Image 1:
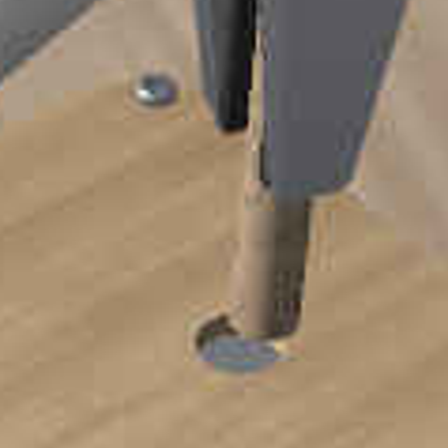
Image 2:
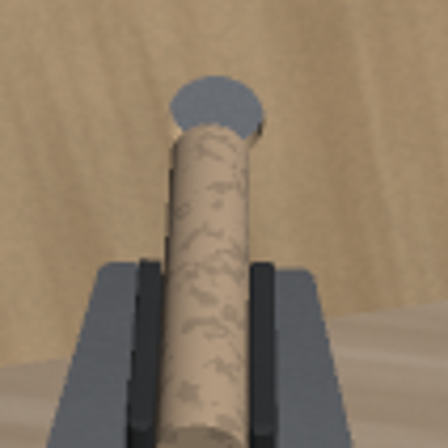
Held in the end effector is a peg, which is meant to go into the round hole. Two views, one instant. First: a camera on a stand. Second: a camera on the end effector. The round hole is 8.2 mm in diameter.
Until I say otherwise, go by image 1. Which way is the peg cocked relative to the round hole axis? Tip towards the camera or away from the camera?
towards

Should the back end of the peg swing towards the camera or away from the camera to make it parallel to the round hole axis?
towards

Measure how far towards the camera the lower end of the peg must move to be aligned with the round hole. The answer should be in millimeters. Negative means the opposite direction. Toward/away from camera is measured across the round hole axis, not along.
0.8
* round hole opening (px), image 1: (239, 343)
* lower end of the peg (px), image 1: (264, 318)
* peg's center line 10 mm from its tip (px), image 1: (273, 233)
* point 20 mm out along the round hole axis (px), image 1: (246, 180)
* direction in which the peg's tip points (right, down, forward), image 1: [-0.09, 0.81, 0.58]
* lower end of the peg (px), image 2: (209, 157)
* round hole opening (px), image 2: (215, 119)
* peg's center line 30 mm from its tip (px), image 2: (202, 390)
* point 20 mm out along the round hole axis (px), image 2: (203, 246)
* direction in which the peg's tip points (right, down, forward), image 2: [0.07, -0.59, 0.80]
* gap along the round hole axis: 2.5 mm
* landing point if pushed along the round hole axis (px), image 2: (211, 142)
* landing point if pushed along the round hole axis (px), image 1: (263, 338)
